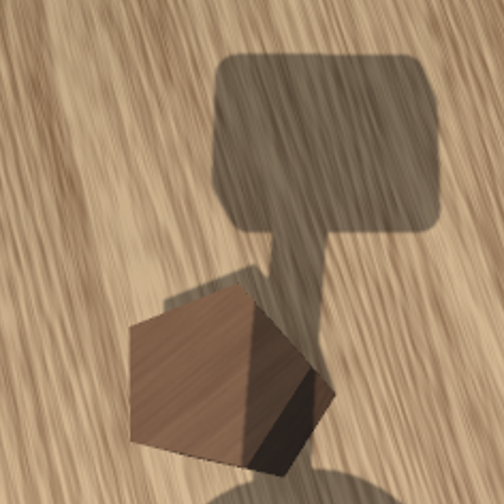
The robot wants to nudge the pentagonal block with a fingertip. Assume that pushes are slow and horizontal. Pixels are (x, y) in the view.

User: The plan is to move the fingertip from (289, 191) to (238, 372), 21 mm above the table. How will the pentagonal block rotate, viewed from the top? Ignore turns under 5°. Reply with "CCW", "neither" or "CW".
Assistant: neither
